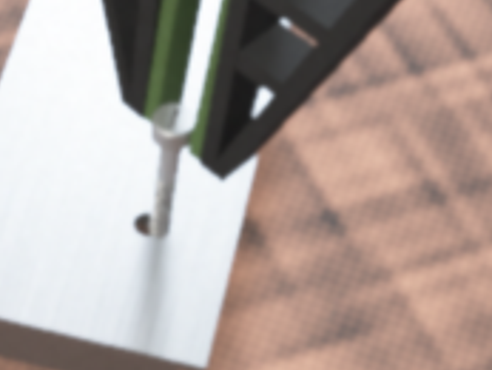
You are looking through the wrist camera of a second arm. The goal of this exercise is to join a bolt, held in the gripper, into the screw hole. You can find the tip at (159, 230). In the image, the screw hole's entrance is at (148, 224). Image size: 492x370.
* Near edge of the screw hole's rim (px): (145, 236)
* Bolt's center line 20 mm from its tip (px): (173, 130)
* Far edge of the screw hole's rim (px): (150, 212)
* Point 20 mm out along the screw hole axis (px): (165, 128)
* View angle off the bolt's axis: 39°
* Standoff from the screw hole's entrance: 0.02 cm
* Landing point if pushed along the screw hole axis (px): (159, 231)

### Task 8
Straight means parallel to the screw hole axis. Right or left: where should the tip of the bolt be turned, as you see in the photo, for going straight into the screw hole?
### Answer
left

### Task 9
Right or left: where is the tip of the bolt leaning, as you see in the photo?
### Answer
right

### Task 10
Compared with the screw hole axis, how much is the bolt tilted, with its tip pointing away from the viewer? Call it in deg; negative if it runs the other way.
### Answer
-2

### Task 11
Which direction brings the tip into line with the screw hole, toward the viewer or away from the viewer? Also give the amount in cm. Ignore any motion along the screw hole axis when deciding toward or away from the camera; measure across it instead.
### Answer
Away, 0.10 cm

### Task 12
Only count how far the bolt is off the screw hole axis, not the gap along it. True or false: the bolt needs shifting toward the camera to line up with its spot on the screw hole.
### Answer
False
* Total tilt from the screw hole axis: 3°
